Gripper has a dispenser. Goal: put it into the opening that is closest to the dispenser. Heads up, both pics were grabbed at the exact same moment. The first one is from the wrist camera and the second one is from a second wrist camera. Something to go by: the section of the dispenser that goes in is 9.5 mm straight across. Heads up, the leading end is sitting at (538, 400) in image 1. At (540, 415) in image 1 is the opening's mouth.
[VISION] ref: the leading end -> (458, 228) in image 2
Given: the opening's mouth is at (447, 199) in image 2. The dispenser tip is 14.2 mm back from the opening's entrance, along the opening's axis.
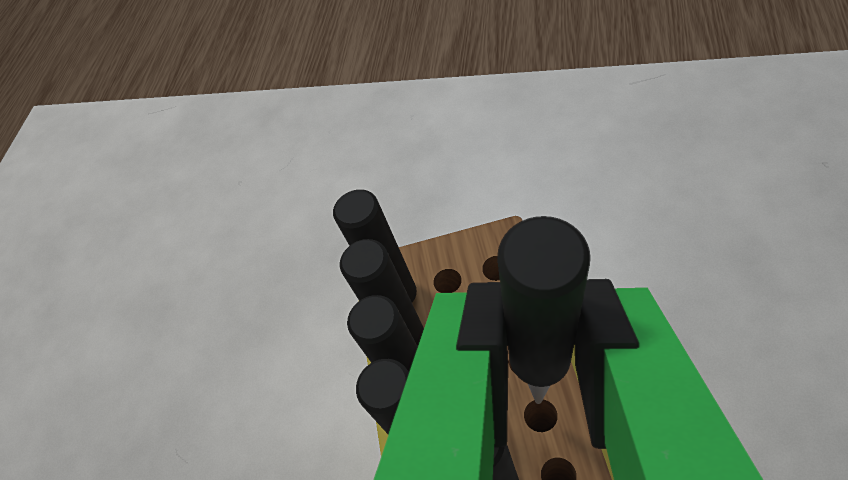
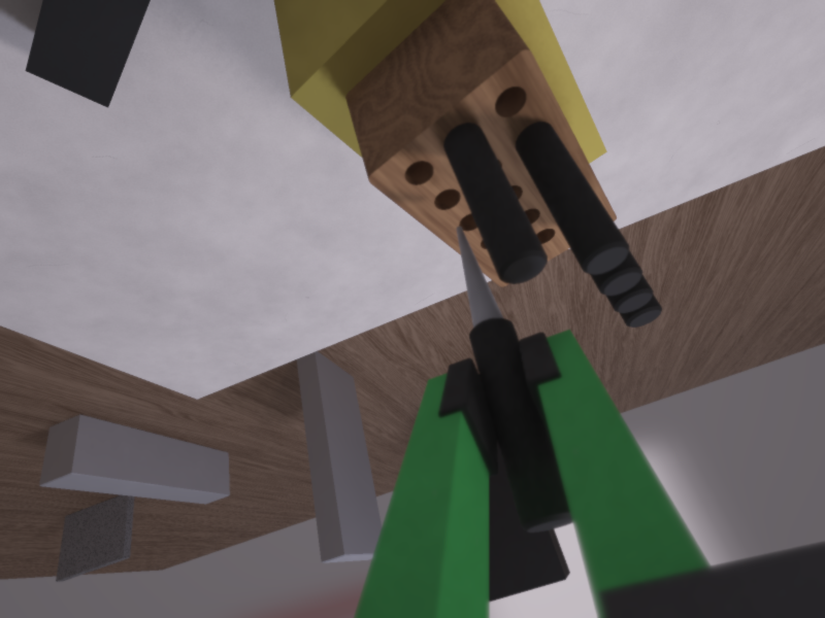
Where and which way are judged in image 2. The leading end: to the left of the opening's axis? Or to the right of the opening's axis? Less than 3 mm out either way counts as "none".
none

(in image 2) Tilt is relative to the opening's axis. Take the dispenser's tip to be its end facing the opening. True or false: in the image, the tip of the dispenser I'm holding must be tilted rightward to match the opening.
False

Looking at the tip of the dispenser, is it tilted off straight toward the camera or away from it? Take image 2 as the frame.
Away
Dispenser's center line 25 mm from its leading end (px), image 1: (539, 377)
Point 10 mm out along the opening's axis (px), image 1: (539, 405)
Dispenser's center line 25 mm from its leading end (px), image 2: (476, 283)
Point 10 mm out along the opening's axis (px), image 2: (455, 219)
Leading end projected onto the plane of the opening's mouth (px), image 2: (447, 199)
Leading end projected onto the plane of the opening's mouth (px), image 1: (540, 415)
